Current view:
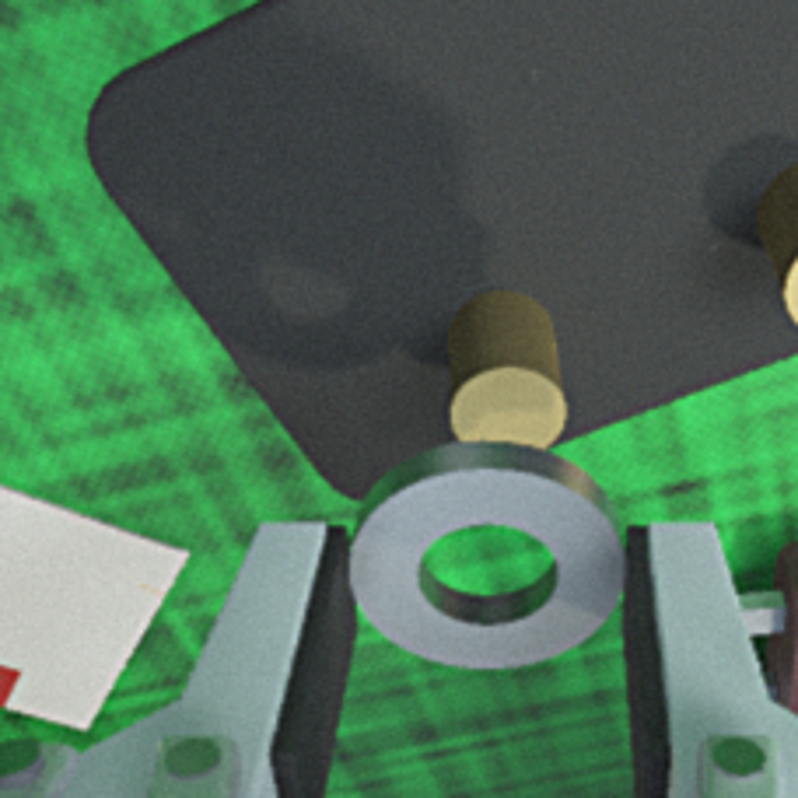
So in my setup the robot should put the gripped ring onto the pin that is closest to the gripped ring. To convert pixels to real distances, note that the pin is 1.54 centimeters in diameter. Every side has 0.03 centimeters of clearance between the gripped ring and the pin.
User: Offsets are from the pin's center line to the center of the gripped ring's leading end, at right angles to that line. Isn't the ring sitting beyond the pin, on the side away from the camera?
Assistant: No

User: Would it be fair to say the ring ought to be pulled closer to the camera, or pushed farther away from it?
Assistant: pushed

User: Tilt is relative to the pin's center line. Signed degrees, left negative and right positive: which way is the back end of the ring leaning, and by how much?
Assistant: -2.4°

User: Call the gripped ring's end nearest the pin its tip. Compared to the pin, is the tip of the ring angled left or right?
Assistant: Right.

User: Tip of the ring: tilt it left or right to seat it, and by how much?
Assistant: Left by 2.4°

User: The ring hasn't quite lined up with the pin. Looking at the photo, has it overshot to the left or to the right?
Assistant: It has overshot to the left.
